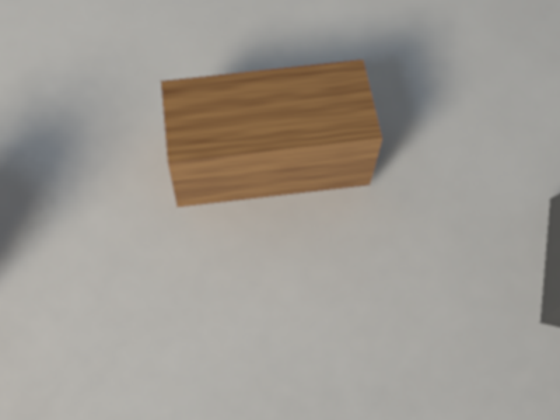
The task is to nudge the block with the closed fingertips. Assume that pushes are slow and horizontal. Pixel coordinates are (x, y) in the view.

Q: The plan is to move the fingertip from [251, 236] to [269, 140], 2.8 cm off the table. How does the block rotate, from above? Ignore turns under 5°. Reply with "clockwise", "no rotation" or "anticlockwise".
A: no rotation
